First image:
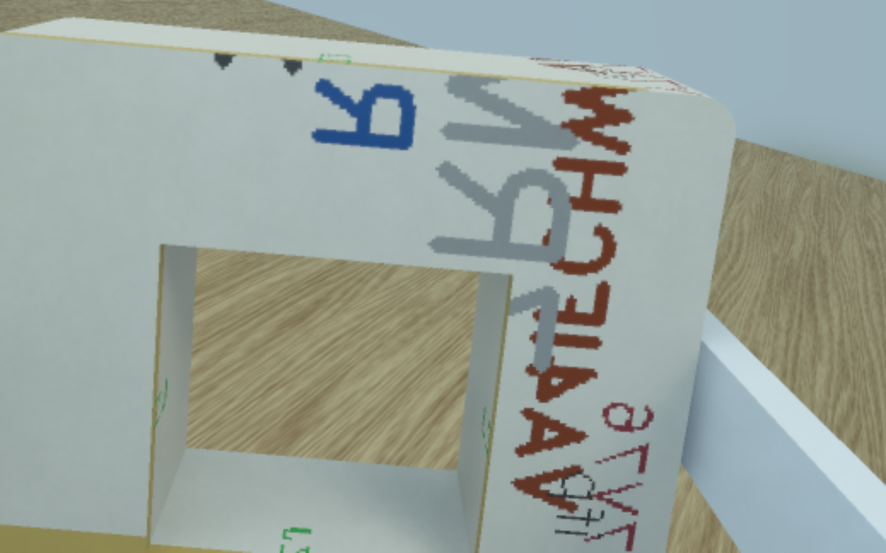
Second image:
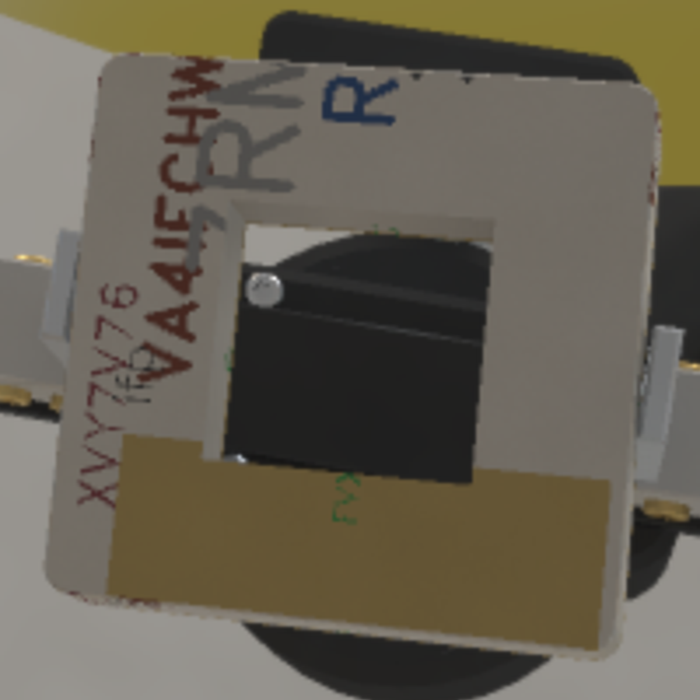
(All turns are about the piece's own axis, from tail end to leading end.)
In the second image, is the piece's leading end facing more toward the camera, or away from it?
toward
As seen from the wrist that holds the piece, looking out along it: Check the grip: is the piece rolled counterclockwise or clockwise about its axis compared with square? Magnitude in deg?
4° clockwise
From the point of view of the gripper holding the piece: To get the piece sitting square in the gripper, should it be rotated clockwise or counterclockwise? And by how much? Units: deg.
4° counterclockwise
